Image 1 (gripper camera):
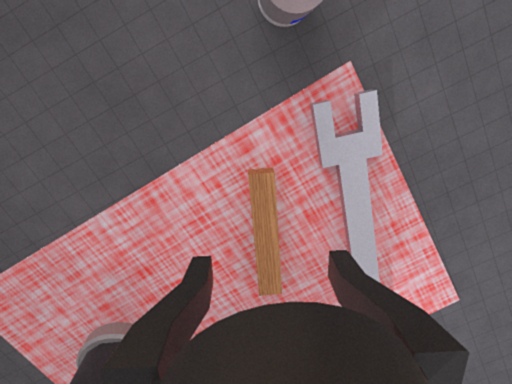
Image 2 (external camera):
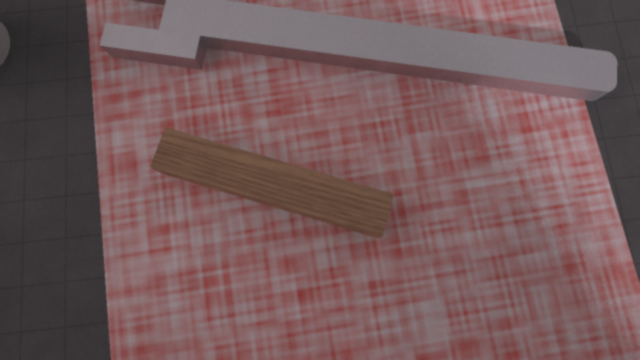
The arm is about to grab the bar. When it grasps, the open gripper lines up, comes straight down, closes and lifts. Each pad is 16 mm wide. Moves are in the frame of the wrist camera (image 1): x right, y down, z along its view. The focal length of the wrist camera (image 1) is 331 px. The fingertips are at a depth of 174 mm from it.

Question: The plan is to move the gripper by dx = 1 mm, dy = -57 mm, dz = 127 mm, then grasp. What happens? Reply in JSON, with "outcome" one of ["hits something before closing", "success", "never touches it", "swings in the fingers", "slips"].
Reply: {"outcome": "success"}

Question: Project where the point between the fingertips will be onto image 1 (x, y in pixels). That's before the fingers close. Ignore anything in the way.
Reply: (265, 172)

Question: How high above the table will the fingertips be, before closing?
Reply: 4 mm

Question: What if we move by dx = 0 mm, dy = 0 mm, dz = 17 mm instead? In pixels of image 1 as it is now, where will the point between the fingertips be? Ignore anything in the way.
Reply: (269, 259)

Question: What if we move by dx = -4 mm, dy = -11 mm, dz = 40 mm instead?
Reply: (262, 235)

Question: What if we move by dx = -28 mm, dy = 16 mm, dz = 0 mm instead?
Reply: (218, 296)

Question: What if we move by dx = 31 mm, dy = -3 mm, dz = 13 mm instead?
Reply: (325, 256)
